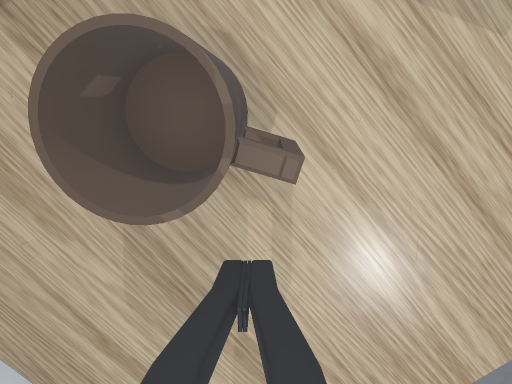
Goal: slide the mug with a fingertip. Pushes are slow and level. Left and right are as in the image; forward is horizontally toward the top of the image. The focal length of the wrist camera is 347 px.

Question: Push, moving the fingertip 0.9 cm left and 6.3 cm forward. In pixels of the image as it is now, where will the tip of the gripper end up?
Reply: (224, 132)

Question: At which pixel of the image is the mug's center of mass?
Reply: (180, 122)

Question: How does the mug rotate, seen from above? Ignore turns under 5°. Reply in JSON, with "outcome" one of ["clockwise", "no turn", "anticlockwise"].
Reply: {"outcome": "anticlockwise"}

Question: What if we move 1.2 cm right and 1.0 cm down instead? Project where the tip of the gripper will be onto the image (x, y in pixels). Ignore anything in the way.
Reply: (274, 259)

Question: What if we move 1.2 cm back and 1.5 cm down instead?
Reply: (249, 277)

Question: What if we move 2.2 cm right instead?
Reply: (294, 271)

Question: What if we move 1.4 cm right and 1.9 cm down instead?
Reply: (276, 251)

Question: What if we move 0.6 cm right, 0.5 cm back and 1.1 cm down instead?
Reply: (261, 267)

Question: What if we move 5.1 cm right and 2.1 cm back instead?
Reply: (355, 311)
